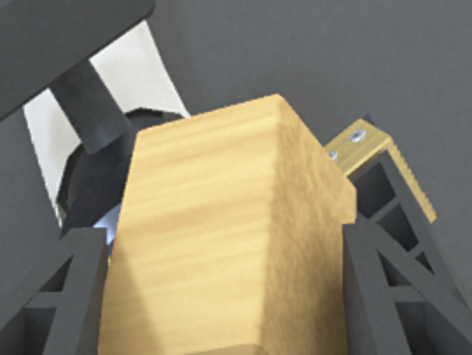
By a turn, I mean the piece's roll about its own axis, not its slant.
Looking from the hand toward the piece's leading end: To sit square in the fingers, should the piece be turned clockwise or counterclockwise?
clockwise

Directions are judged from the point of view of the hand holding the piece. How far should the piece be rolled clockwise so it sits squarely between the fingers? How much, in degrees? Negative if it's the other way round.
30
